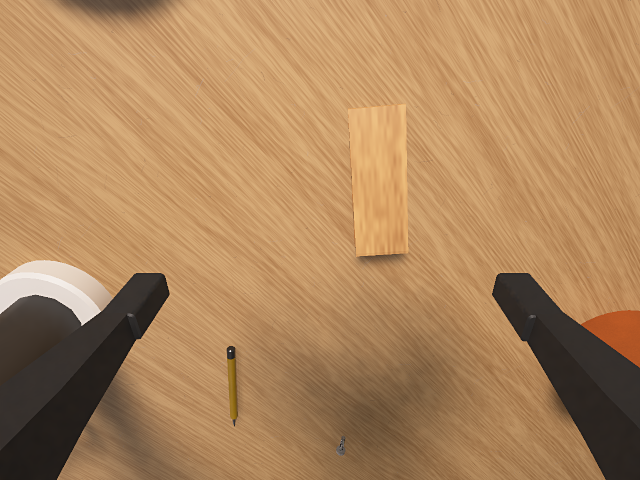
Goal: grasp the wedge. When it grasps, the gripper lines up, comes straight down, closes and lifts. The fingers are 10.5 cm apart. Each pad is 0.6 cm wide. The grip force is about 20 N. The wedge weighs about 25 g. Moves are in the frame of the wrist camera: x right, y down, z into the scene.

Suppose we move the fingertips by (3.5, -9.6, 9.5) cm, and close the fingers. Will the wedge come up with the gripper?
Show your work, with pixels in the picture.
Open fingertips: (294, 101) and (475, 98)
Their height above the table: 0.8 cm
Way in: clear.
Between the pads: nothing. They close 0.6 cm short of it.
Answer: No

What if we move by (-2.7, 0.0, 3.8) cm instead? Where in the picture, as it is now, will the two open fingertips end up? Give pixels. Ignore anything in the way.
(142, 273) and (386, 273)

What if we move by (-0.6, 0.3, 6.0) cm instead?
(207, 275) and (421, 275)

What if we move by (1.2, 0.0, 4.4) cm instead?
(234, 272) and (472, 272)

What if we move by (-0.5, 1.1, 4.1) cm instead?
(195, 296) and (435, 297)
